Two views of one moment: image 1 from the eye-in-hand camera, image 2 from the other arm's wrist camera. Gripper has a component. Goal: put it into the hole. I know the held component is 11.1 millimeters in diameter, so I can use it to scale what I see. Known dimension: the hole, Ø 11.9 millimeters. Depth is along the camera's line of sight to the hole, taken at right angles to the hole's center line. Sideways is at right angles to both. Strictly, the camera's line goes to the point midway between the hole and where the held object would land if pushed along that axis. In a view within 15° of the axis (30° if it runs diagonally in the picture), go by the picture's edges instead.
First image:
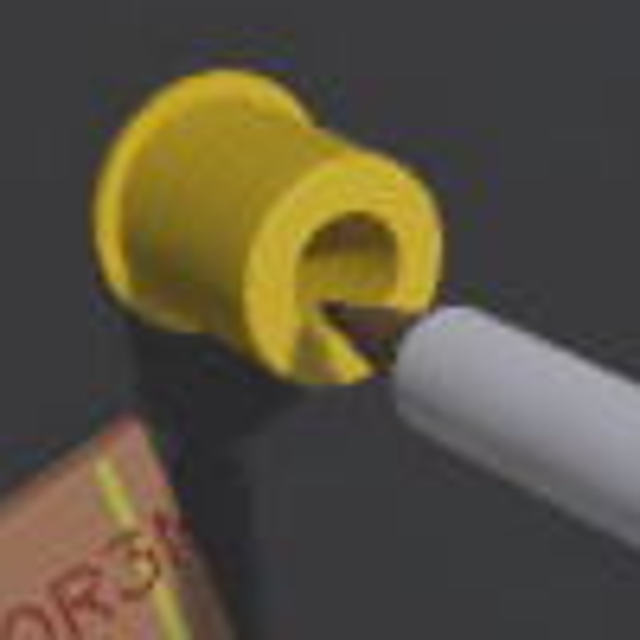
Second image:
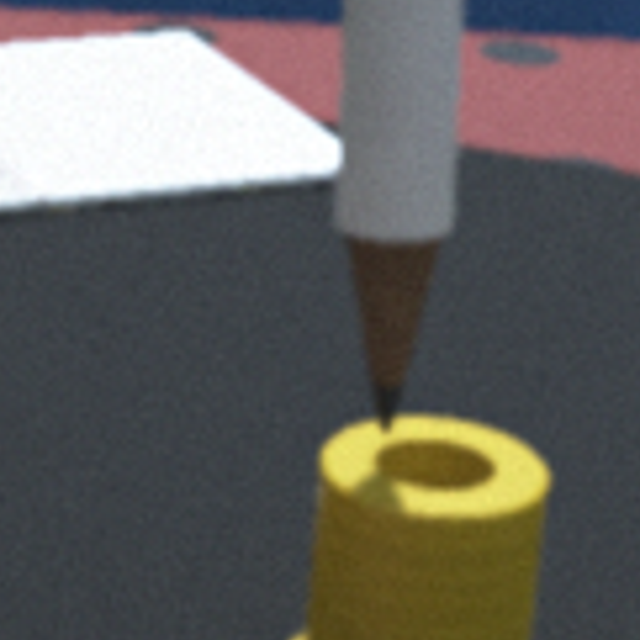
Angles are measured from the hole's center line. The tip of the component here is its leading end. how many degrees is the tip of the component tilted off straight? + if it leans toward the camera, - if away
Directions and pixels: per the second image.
+3.9°
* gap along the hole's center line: 3.1 mm
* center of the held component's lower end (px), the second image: [385, 431]
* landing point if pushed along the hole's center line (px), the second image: [382, 460]
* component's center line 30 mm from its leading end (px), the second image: [398, 125]
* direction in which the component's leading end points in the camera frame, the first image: [-0.67, -0.19, 0.72]
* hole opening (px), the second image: [435, 464]
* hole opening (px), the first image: [347, 274]
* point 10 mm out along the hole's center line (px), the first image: [412, 307]

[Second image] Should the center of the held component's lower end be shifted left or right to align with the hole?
right

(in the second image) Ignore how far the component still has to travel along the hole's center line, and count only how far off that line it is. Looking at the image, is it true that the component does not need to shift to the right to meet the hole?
No
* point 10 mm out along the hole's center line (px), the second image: [444, 367]
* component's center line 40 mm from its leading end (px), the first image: [586, 440]
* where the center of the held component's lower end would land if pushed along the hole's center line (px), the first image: [302, 295]
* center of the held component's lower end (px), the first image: [322, 306]

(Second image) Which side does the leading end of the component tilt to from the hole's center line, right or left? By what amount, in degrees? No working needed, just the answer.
right, 3.0°

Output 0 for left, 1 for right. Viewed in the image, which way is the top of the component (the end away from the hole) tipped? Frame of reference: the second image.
0

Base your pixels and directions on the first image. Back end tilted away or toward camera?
toward

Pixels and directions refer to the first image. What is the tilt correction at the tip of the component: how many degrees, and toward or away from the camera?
4.8° toward the camera

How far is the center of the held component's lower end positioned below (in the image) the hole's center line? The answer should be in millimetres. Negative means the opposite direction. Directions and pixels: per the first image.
3.6

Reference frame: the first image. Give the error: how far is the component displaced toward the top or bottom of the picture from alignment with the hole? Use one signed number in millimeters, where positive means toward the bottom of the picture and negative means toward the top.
+3.6 mm
